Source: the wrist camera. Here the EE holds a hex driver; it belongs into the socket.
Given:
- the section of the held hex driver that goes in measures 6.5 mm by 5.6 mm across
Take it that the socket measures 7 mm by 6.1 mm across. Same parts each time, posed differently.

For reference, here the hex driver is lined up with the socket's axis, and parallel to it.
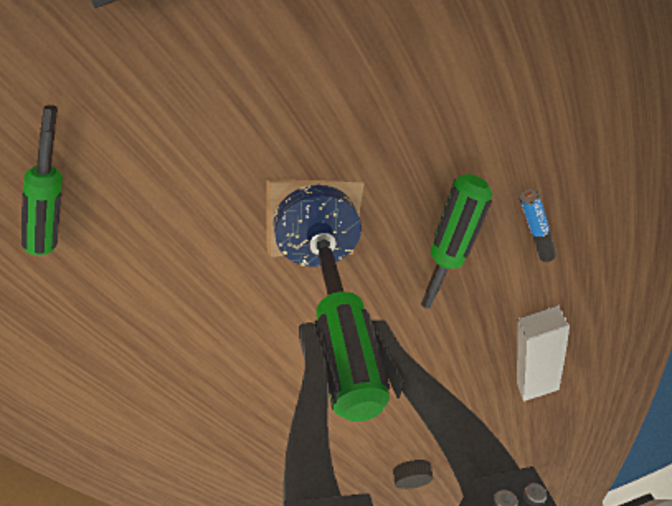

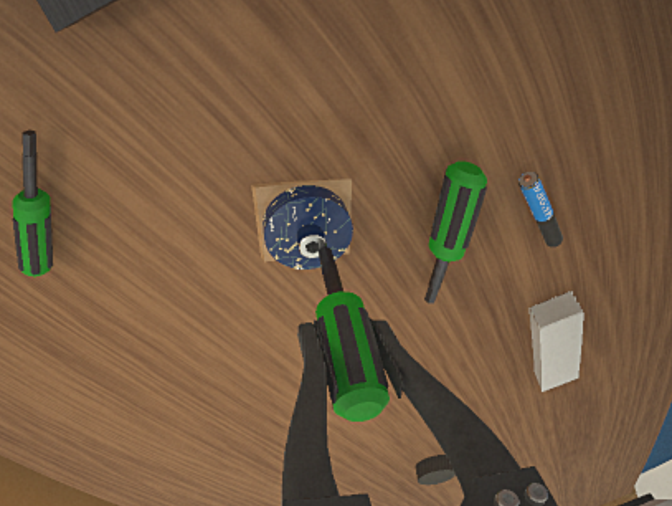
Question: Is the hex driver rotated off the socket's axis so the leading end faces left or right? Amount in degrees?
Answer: 0°
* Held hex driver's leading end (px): [324, 251]
